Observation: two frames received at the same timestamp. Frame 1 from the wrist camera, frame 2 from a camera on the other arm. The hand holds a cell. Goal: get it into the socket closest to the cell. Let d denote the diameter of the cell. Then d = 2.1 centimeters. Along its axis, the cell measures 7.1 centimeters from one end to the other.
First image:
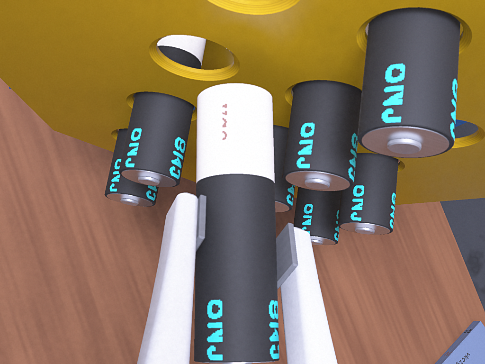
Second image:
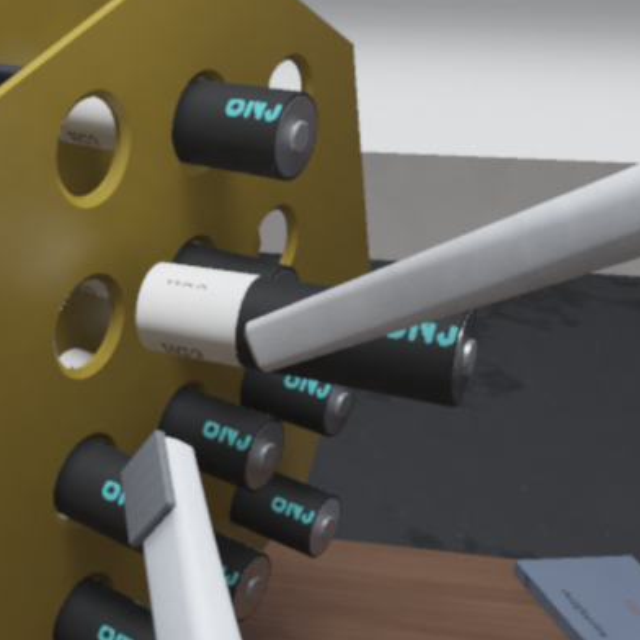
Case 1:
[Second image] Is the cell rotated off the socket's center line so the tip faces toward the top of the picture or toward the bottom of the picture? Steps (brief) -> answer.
Tip at [156, 306]
50 mm back along its center line: [365, 340]
If it were straight, that would be at [350, 363]
The difference has a component of 27.4 px toward the top of the picture
At about 4.77 px/mm, that's 27.4 / 4.77 = 5.7 mm
Its tail end leans asin(5.7 / 50) = 7° that way, so its tip points toward the bottom of the picture
Answer: Down
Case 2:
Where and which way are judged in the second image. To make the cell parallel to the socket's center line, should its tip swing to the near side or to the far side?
Far side
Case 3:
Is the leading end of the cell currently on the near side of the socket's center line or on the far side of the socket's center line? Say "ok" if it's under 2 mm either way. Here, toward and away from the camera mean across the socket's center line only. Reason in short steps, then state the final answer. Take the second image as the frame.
The second image: tip at [156, 306], socket at [90, 326]
The first image: tip at [234, 98], socket at [194, 59]
Let g be the gap along the axis, d the offset away from the second image's camera, and s the offset downward in the second image
s ≈ -9.3 mm
In the second image it looks 13.5 mm out along the axis: 0.81 g + 0.59 d + 0.01 s = 13.5
In the first image it looks 13.0 mm across the axis (right is positive): 0.81 d - 0.59 s = 13.0
Solving: g = 10.0 mm, d = 9.3 mm
Answer: Far side
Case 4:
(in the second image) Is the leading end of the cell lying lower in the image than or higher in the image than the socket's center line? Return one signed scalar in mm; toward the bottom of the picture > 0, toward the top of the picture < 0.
-9.3
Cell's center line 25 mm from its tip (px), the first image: [235, 185]
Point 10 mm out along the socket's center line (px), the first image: [188, 91]
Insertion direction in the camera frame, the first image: [0.15, -0.95, 0.26]
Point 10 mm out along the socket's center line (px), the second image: [123, 337]
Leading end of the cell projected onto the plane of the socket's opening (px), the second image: [123, 296]
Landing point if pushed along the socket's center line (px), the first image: [240, 66]
